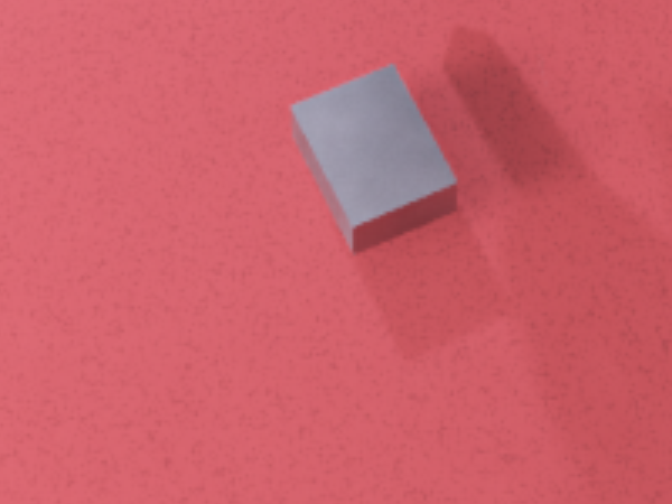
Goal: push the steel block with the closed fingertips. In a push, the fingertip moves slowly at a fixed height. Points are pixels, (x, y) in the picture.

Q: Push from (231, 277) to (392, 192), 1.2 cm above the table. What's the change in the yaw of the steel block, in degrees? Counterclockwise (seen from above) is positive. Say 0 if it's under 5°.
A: 40
